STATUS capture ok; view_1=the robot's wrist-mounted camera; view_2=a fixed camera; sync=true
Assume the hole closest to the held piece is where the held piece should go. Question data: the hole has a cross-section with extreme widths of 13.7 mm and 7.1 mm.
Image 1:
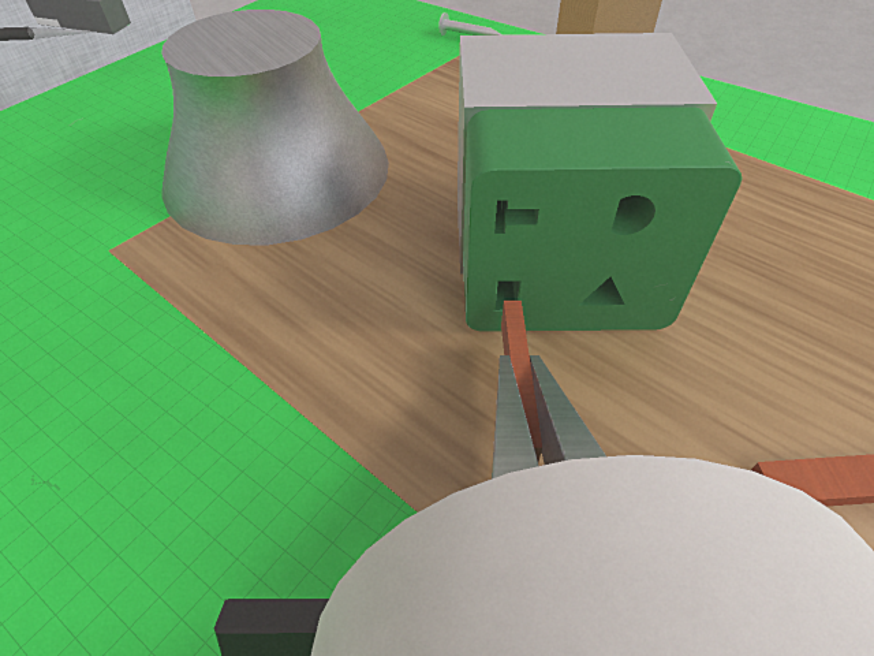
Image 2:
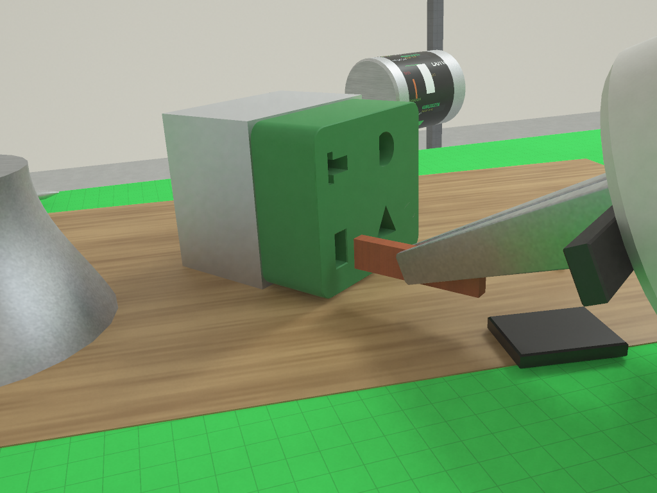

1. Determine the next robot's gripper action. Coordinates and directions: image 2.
It's lined up and straight, so push it straight in.
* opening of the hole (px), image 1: (507, 296)
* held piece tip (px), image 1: (510, 313)
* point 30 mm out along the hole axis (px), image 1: (515, 371)
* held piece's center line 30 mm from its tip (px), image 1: (520, 392)
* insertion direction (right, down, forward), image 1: [0.00, -0.76, 0.65]
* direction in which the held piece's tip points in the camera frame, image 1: [-0.01, -0.76, 0.65]
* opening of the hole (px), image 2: (341, 248)
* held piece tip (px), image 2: (358, 251)
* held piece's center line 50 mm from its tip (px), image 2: (480, 278)
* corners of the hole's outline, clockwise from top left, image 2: (335, 234), (346, 229), (347, 262), (336, 268)
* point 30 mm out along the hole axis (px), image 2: (408, 263)
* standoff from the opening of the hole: 7.6 mm
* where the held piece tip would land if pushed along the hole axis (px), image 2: (342, 248)
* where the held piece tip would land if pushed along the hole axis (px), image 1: (508, 296)
